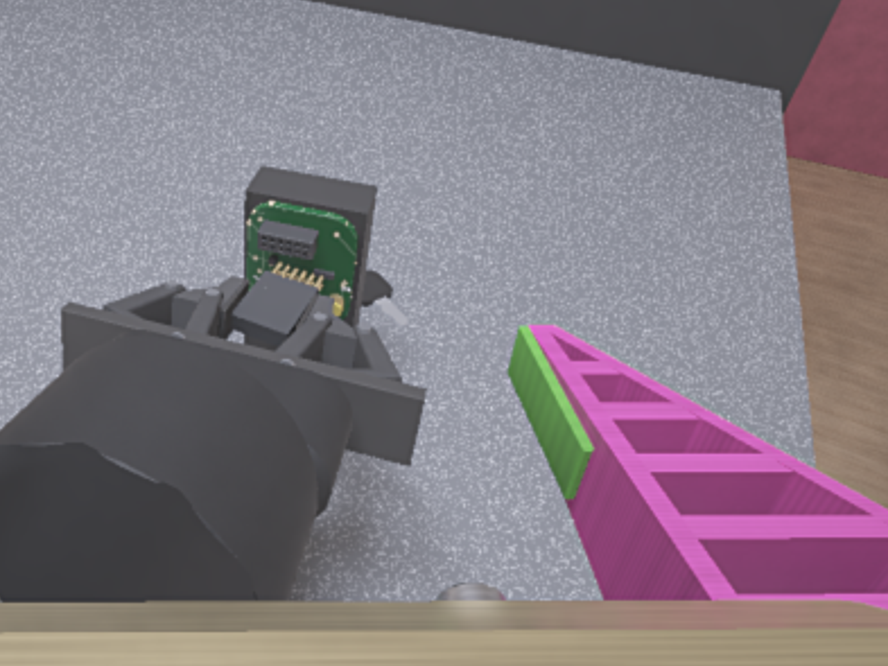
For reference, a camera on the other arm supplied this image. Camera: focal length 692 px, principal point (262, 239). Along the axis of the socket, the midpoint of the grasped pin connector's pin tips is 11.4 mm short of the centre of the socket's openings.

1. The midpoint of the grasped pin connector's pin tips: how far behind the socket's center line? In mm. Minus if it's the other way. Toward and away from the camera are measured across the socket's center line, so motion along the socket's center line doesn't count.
0.2
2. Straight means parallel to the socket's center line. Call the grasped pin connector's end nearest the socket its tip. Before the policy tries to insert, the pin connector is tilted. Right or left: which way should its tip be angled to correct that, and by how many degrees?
Left, 8 degrees
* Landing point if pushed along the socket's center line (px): (307, 257)
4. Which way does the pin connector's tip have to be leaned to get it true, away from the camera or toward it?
Away
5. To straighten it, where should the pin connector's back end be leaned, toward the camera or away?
It should be leaned toward the camera.
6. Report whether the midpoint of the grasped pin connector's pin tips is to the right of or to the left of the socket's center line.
Right
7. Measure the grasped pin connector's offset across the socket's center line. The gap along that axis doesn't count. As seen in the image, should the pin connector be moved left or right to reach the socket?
Left
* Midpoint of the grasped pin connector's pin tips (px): (300, 274)
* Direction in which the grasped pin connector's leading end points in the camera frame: [0.45, -0.53, 0.72]
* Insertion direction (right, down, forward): [0.31, -0.55, 0.77]
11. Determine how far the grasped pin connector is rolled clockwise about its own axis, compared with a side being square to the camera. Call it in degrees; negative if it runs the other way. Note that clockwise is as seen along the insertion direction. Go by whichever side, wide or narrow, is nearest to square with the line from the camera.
-24
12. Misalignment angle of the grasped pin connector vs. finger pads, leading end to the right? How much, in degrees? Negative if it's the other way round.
9
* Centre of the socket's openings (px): (284, 246)
